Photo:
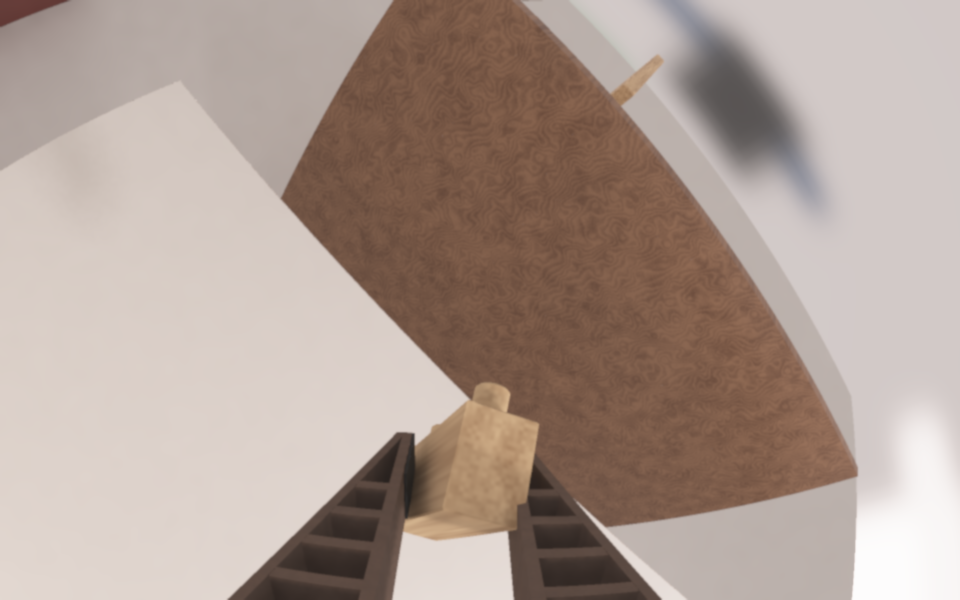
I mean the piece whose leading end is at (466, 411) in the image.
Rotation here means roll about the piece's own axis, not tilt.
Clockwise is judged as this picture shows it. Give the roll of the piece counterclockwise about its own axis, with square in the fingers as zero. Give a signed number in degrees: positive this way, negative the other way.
-19
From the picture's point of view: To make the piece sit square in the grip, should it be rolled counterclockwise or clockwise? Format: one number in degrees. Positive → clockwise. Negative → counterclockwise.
-19
